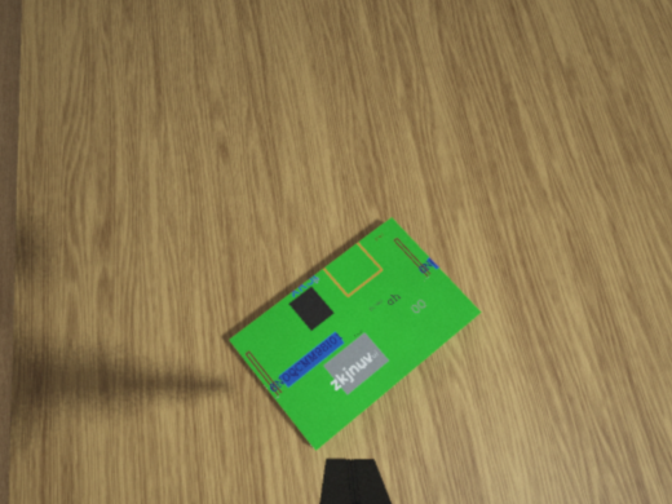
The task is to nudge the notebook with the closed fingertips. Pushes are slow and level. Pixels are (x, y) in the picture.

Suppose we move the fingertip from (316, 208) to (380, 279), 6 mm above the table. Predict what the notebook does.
It slides, and turns clockwise by about 20° (seen from above).
